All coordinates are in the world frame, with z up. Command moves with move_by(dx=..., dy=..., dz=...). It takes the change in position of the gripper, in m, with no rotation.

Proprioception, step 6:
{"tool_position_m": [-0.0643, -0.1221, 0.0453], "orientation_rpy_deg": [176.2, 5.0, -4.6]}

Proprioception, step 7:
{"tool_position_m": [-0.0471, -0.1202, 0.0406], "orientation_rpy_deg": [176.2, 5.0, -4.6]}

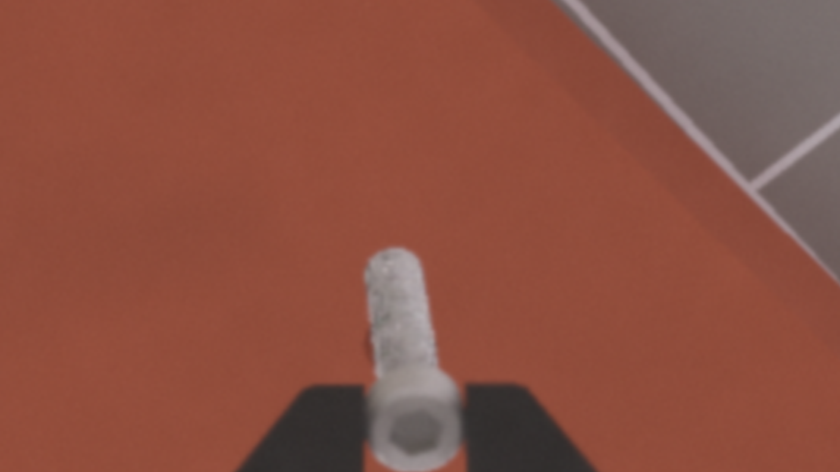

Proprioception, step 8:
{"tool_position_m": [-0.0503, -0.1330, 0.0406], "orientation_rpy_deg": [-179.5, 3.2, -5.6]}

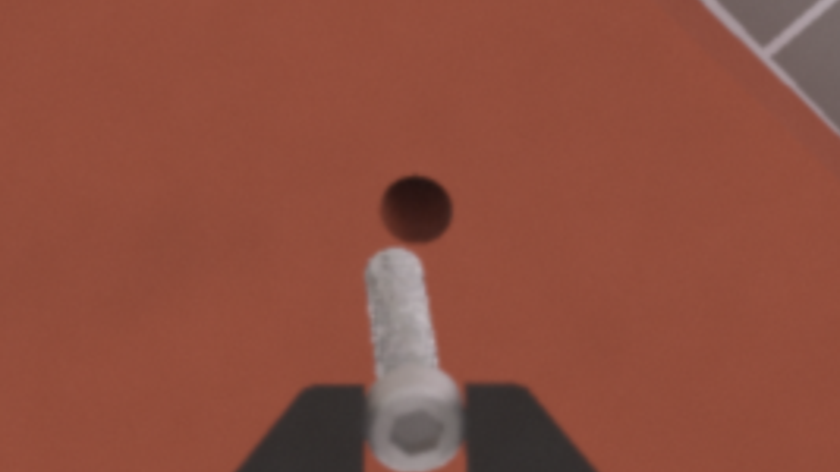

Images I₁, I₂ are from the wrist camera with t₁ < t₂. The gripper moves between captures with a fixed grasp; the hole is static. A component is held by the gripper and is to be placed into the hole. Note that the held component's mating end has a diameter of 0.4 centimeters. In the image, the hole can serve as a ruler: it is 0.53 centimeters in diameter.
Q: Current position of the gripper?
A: [-0.0503, -0.1330, 0.0406]
